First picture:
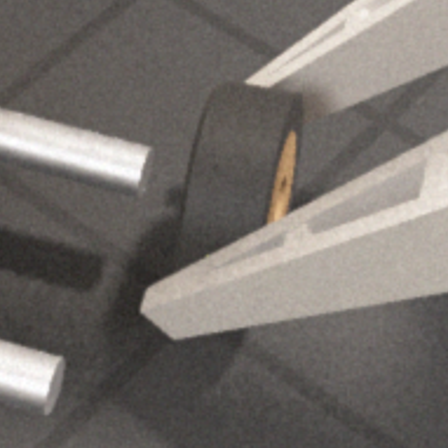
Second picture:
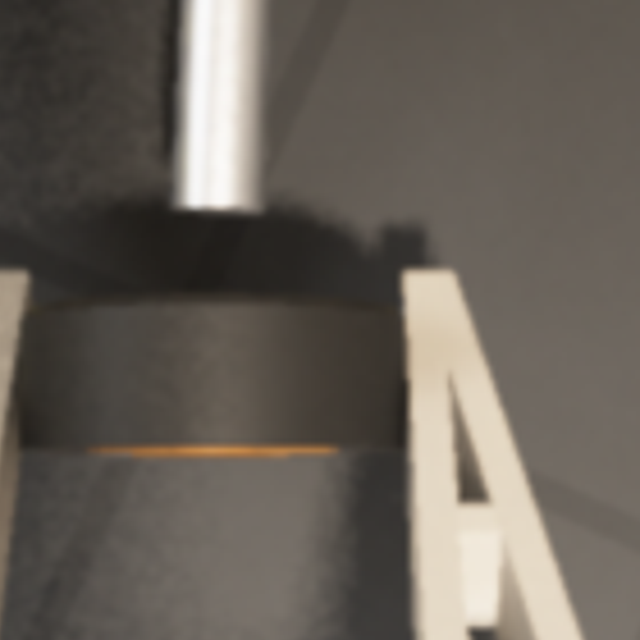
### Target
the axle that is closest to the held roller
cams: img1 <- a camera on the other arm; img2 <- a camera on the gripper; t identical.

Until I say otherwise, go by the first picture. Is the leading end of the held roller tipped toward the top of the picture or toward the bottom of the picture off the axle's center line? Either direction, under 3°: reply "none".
Down
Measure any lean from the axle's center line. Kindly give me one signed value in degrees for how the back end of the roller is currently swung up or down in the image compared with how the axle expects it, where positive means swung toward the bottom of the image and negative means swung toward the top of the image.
-4°
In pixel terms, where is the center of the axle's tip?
[145, 173]
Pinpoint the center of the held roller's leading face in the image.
[201, 187]
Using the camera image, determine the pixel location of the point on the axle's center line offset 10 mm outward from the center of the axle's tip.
[219, 192]
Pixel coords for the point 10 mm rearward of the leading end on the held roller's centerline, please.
[277, 202]
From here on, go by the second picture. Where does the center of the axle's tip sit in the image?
[218, 208]
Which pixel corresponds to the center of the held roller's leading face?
[213, 311]
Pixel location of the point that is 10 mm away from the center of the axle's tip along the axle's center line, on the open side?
[212, 343]
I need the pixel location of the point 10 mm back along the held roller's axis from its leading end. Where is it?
[213, 446]
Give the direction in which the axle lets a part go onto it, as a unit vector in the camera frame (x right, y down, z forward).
[0.04, -1.00, 0.03]
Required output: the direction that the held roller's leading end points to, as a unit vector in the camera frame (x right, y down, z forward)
[0.00, -1.00, 0.09]
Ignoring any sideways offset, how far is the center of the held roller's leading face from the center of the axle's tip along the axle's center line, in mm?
8 mm
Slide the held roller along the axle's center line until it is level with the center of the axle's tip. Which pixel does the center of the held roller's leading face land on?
[217, 208]
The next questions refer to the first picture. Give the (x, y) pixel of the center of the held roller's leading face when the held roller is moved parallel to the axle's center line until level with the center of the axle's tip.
[145, 173]
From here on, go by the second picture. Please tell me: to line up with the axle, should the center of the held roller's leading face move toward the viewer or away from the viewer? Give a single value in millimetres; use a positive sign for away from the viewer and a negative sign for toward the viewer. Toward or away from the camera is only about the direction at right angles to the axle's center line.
0
